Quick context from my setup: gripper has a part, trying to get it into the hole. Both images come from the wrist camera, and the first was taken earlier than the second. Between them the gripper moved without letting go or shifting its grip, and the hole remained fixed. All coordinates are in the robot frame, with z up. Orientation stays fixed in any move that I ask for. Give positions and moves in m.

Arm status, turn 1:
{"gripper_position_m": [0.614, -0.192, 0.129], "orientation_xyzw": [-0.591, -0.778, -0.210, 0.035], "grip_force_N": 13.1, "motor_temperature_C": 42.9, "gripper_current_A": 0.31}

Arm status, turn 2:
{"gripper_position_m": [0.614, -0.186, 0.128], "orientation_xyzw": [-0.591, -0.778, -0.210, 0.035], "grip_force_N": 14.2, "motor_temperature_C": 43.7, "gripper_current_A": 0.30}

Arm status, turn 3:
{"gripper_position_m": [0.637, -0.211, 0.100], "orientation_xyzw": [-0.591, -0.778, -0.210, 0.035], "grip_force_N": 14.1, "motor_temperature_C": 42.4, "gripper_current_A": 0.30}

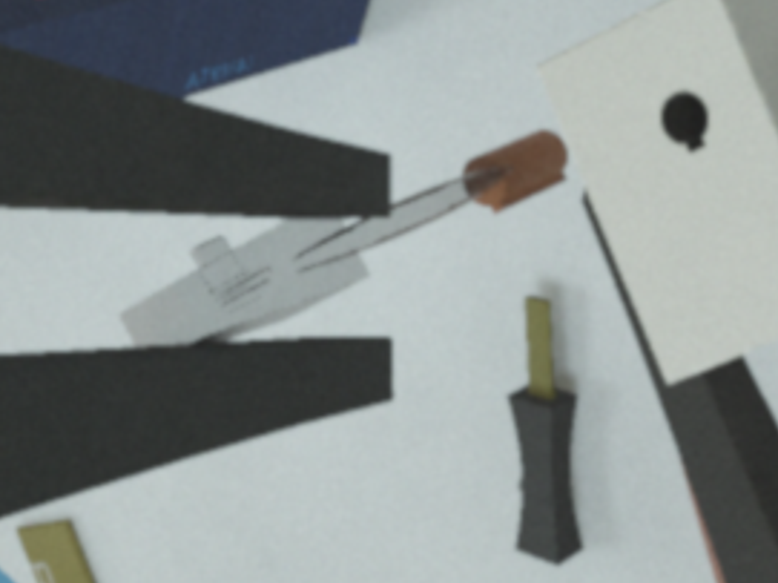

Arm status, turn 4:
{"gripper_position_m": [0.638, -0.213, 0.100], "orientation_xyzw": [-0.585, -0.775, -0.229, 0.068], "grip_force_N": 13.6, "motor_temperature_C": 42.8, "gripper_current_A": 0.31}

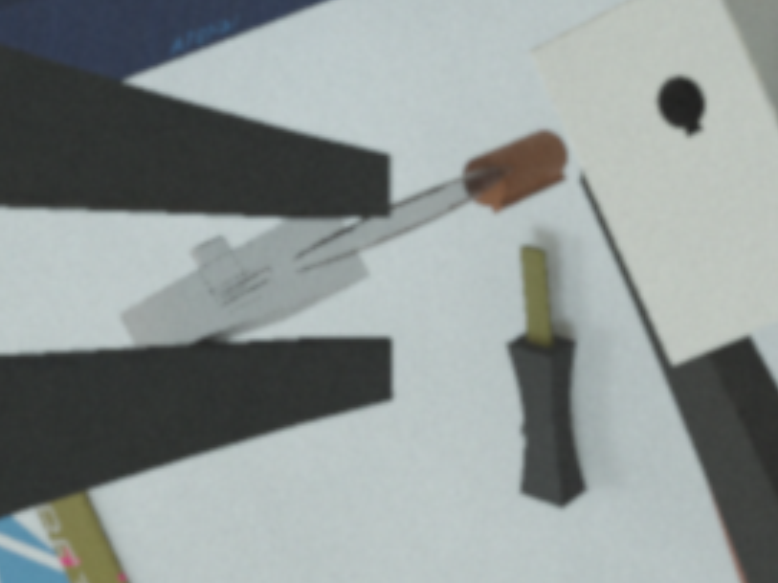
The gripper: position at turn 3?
[0.637, -0.211, 0.100]
